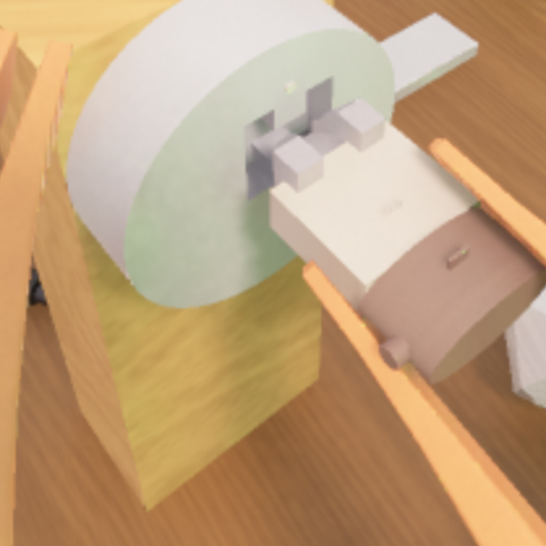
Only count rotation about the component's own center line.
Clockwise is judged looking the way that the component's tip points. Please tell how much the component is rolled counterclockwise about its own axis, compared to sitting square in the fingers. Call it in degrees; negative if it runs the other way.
-29

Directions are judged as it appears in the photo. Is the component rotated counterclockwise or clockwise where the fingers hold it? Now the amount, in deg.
29° clockwise

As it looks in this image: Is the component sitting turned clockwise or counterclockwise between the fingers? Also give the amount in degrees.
29° clockwise

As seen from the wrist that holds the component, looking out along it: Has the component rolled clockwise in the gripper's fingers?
Yes
